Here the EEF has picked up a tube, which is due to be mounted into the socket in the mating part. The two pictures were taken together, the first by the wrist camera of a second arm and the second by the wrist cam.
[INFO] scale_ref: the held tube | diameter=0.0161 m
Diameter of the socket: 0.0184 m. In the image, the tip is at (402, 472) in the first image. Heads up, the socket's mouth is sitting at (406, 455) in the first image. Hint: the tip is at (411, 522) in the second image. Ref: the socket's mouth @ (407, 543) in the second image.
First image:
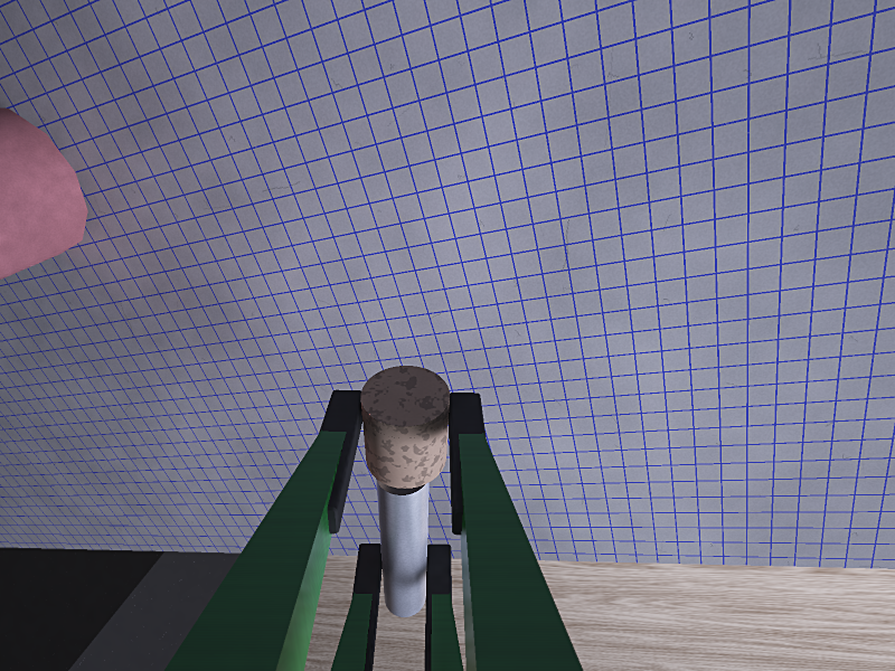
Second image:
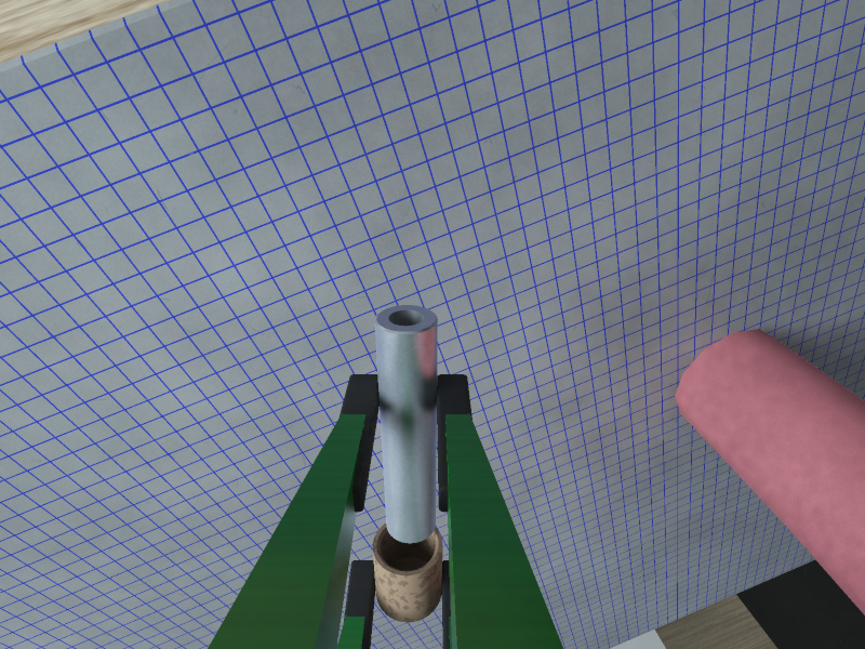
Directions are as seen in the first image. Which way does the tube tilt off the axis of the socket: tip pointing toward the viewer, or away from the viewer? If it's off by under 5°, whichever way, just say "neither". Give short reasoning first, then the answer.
Tip at (402, 472)
50 mm back along its center line: (404, 562)
If it were straight, that would be at (404, 562)
The difference has a component of 0.0 px toward the viewer
At about 2.64 px/mm, that's 0.0 / 2.64 = 0.0 mm
Its tail end leans asin(0.0 / 50) = 0° that way
=> neither

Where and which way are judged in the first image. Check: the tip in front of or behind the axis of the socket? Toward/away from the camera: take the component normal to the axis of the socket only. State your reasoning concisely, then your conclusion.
The first image: tip at (402, 472), socket at (406, 455)
The second image: tip at (411, 522), socket at (407, 543)
Let g be the gap along the axis, d the offset away from the first image's camera, and s the offset to the right in the first image
s ≈ -1.2 mm
In the first image it looks 5.2 mm out along the axis: 0.65 g - 0.76 d = 5.2
In the second image it looks 6.3 mm out along the axis: 0.62 g + 0.77 d + 0.1 s = 6.3
Solving: g = 9.1 mm, d = 1.0 mm
=> behind
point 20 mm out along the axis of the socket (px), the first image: (407, 497)
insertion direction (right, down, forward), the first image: [0.04, -0.80, -0.59]
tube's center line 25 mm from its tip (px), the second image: (409, 463)
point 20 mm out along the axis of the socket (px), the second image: (406, 500)
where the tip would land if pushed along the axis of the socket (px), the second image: (411, 541)
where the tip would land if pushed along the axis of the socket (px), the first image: (402, 452)

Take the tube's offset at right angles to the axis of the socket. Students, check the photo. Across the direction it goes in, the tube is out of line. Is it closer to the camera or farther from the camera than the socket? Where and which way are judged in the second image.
Farther

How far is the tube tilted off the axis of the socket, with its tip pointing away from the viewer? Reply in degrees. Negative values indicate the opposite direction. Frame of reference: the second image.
0
